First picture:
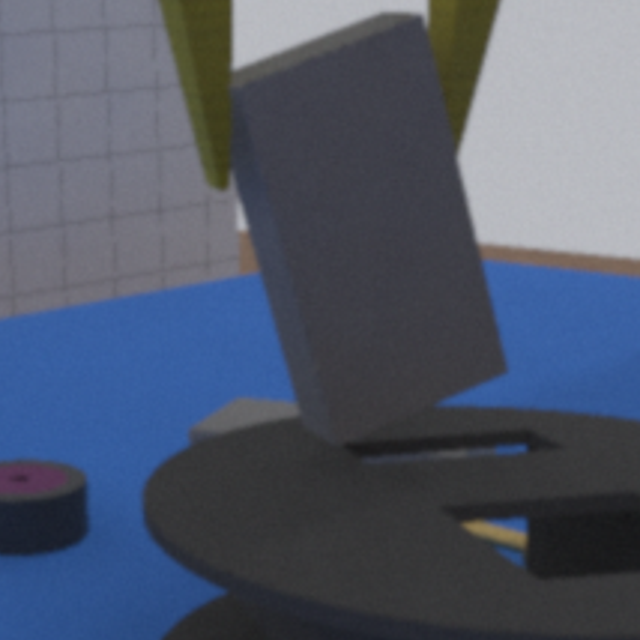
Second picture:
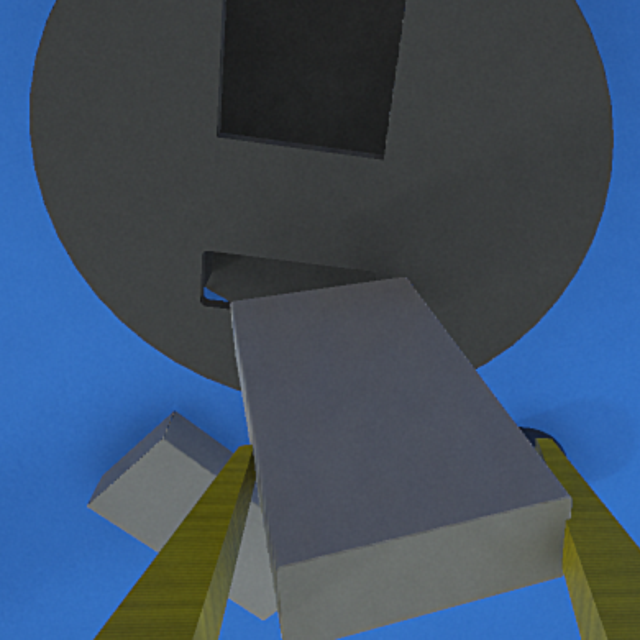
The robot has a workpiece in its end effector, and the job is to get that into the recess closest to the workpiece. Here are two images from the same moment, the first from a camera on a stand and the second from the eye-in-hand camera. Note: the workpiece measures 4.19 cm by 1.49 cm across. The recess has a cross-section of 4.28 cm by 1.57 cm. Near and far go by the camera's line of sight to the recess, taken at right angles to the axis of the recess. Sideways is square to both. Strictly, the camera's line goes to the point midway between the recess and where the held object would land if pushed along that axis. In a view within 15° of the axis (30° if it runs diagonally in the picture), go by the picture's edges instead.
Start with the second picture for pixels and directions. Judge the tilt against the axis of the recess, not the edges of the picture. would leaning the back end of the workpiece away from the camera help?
yes
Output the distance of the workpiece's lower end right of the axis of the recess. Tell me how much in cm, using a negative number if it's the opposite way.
+0.99
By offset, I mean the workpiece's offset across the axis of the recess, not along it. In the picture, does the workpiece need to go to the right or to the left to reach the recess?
It needs to go to the left.
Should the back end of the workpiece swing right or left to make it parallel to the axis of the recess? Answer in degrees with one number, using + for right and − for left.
-14.8
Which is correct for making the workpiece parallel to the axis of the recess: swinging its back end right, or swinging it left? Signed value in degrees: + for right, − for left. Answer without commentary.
-14.8
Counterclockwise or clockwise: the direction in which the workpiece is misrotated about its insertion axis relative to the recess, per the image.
counterclockwise
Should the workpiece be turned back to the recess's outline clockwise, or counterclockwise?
clockwise
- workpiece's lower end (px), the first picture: (404, 399)
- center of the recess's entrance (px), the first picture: (450, 446)
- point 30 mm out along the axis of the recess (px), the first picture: (449, 309)
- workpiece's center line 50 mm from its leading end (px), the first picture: (348, 184)
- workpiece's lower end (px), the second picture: (323, 316)
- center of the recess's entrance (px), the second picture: (287, 289)
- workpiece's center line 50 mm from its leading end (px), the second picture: (377, 443)
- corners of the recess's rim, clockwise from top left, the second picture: (202, 250), (376, 271), (368, 326), (200, 305)
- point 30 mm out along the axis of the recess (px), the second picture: (268, 358)
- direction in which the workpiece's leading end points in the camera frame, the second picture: [-0.29, -0.33, 0.90]
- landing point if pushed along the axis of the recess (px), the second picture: (327, 293)
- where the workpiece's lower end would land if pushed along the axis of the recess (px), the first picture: (405, 449)
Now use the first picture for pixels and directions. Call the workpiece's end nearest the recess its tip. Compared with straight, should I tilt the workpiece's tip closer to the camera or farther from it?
Closer to the camera.
